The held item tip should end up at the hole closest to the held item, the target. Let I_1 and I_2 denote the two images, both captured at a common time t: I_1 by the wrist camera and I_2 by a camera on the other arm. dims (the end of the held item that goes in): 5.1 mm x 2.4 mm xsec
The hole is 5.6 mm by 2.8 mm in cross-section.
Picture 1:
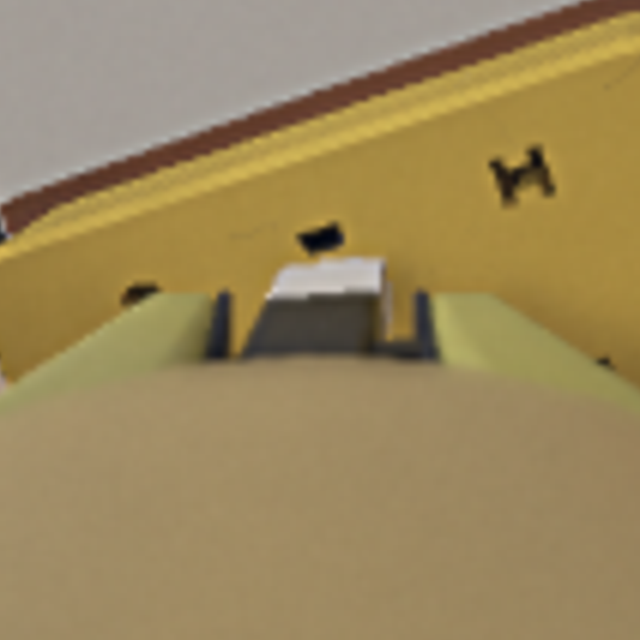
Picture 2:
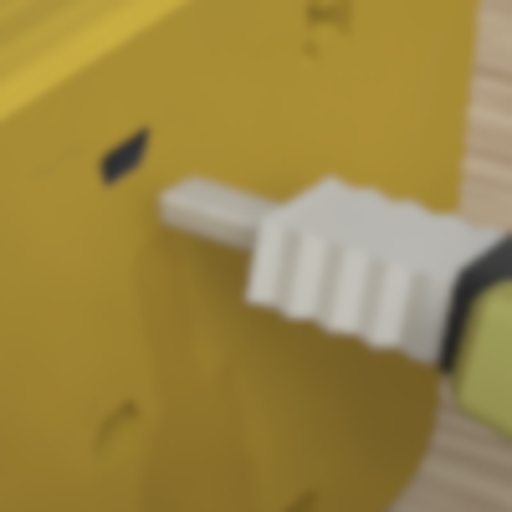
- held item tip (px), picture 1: (342, 268)
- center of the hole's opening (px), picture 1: (322, 240)
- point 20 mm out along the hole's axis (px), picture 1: (275, 296)
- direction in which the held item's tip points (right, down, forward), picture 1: [0.09, -0.20, 0.98]
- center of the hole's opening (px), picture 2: (124, 158)
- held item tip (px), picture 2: (175, 200)
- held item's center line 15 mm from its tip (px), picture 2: (368, 264)
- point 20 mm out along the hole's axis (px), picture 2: (359, 265)
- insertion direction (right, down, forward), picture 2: [-0.77, -0.37, 0.52]
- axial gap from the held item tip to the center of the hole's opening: 0.31 cm
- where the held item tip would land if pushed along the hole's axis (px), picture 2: (141, 184)
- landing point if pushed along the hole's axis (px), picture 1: (348, 260)
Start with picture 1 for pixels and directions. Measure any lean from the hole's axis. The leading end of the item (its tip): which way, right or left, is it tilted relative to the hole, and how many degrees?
Left, 8°
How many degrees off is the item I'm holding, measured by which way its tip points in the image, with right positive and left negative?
-8°
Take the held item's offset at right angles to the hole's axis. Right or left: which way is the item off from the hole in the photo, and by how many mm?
Right, 3.1 mm
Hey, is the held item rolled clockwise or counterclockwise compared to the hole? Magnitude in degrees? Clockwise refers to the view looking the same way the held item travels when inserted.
Can't tell exactly from this view: somewhere between 18° clockwise and 11° counterclockwise. A closer look or another angle would help.
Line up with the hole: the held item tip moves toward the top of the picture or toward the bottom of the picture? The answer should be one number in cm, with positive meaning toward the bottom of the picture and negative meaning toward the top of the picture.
-0.23
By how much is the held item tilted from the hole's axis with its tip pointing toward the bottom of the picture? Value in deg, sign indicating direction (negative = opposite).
3
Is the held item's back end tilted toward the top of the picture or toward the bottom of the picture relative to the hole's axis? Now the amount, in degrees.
3° up
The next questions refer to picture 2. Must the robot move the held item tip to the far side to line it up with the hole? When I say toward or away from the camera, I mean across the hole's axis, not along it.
no
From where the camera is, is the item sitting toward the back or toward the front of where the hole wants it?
back
